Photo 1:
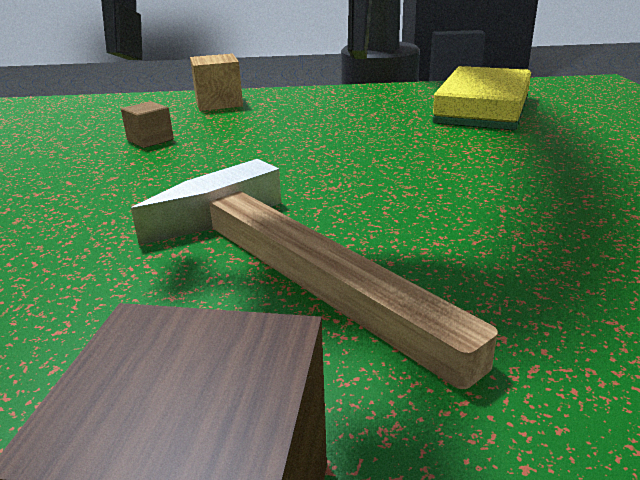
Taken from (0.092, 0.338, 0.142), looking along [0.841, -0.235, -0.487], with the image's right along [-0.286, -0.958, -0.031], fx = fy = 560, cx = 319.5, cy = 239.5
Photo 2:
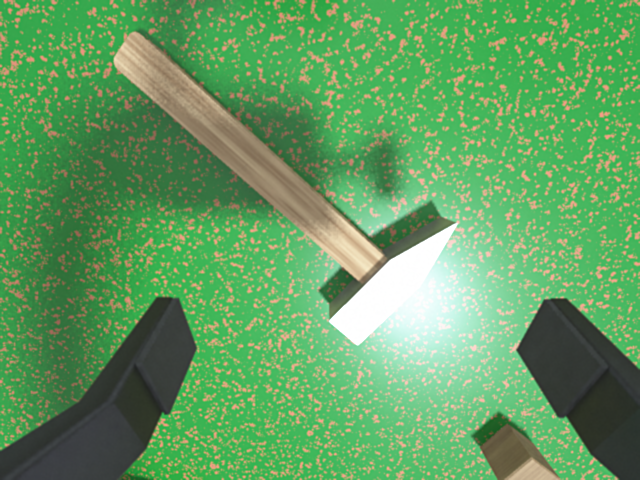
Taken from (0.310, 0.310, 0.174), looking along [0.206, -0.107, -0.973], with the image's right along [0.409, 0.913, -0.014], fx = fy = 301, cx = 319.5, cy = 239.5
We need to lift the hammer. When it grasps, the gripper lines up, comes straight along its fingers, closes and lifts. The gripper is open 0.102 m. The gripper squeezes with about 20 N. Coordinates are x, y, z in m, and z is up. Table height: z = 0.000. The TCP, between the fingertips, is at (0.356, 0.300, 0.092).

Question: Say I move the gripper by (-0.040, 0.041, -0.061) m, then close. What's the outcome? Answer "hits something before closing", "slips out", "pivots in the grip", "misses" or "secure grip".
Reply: misses
